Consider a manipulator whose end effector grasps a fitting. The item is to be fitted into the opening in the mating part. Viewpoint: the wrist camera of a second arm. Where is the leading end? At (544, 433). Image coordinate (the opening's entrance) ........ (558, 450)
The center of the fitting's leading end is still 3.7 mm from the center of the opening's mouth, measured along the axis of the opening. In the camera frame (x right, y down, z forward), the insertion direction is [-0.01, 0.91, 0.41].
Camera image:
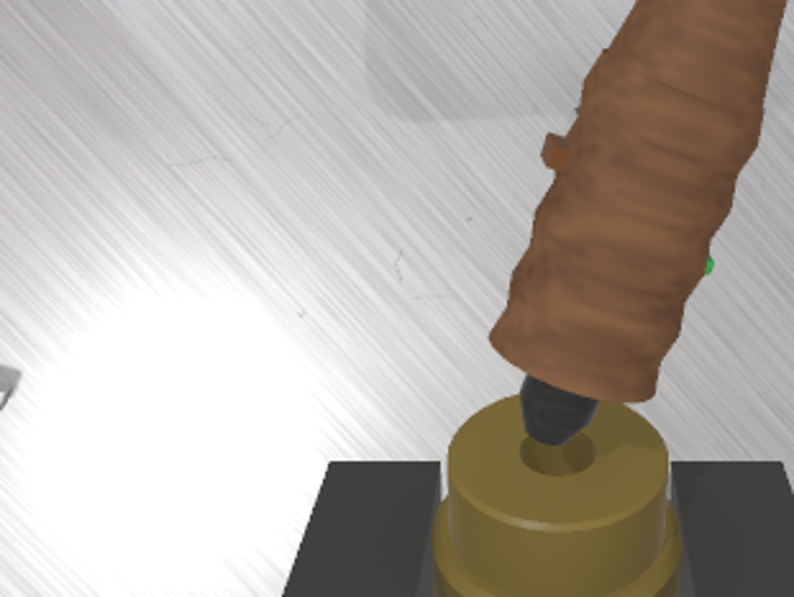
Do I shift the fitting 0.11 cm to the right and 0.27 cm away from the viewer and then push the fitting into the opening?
Not yet. Swing the fitting's tail end 19.3 degrees to the left and 10.4 degrees toward the viewer, pivoting on its leading end. Then make that move, and guide it straight in.
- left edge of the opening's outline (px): (519, 450)
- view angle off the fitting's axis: 65.0 degrees
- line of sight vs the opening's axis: 52.3 degrees
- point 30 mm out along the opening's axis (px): (563, 100)
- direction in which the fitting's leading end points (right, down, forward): [-0.34, 0.91, 0.22]
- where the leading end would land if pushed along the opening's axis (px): (544, 472)
